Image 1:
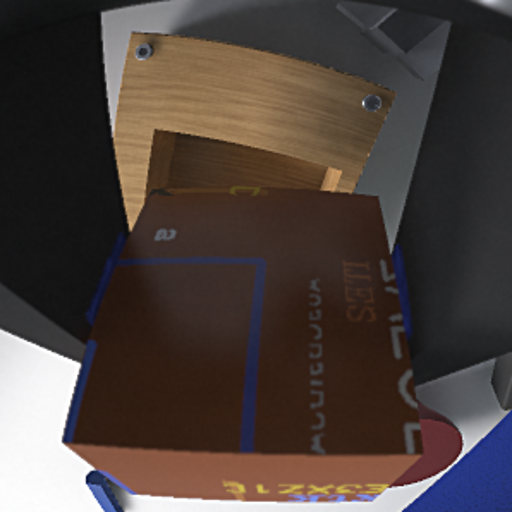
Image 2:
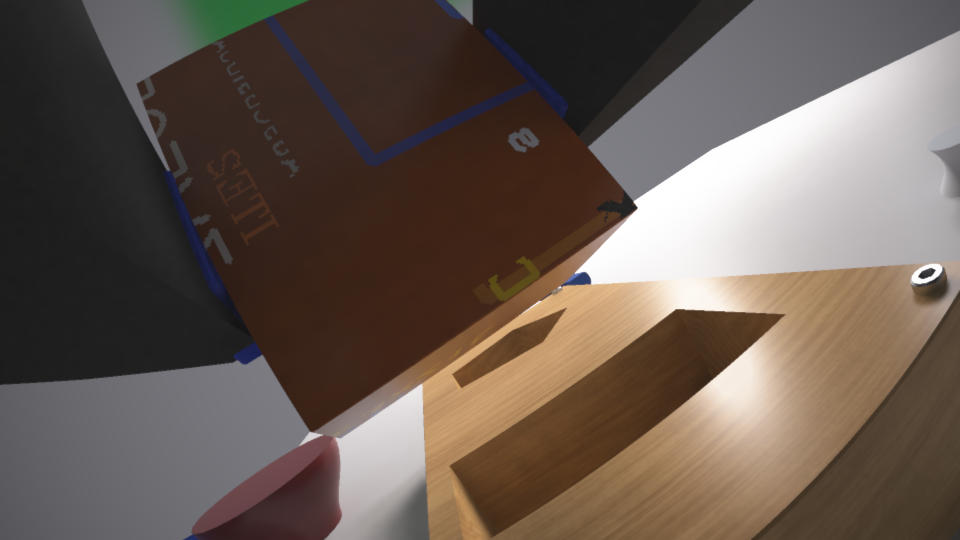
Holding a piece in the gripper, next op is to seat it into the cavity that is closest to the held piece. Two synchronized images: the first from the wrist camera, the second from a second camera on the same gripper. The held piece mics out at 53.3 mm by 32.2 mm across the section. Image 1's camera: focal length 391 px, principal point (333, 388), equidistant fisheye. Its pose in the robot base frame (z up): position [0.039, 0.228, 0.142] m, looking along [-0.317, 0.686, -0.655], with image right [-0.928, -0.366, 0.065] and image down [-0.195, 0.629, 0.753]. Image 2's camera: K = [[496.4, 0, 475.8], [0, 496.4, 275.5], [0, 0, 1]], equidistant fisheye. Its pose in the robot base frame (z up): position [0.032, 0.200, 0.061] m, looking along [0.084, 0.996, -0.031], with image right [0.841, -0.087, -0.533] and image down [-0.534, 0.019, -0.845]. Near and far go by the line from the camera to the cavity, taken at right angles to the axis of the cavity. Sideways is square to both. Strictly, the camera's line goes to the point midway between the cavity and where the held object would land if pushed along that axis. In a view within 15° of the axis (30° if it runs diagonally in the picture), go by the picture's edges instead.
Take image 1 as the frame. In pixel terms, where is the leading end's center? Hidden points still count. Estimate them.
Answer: (262, 238)
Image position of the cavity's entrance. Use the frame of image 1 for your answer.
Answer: (234, 198)
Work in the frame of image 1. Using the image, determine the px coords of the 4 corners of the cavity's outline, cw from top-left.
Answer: (154, 128), (342, 171), (305, 265), (141, 231)
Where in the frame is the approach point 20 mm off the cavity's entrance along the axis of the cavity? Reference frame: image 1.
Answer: (222, 226)
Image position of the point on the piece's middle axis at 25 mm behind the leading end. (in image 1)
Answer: (254, 313)
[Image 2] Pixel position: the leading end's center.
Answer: (475, 337)
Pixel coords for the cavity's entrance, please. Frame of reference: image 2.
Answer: (600, 405)
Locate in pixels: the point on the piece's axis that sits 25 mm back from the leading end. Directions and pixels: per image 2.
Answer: (385, 212)
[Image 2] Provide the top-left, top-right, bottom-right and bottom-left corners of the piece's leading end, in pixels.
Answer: (311, 433), (639, 208), (567, 281), (339, 439)
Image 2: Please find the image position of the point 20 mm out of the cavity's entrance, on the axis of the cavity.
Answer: (537, 302)
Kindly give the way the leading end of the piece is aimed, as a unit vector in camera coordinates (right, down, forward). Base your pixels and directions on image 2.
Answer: [0.59, 0.79, -0.18]
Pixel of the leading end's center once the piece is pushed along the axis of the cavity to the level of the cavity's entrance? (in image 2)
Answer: (544, 442)
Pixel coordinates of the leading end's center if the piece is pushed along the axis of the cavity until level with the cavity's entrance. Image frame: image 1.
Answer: (268, 208)
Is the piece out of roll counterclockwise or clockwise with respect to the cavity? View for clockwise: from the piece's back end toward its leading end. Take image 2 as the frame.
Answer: counterclockwise
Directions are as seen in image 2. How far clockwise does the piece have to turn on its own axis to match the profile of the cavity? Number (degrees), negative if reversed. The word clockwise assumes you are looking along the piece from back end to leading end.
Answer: 12.7
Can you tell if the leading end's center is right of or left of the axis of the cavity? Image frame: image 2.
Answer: left
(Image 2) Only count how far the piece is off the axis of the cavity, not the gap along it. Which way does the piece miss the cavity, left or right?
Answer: left
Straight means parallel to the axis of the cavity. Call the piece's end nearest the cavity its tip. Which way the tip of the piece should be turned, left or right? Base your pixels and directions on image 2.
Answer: It should be turned to the left.
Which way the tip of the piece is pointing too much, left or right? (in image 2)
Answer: It points too much to the right.
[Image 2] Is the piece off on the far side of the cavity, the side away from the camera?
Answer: No
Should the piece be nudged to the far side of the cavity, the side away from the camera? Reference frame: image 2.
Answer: Yes
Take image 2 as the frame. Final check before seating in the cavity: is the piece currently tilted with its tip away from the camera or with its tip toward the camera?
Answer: It is tilted with its tip 12.2° toward the camera.
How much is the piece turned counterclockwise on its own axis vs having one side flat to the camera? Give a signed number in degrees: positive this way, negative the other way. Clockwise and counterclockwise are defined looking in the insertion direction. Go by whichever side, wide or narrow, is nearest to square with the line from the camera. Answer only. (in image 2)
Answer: 15.4
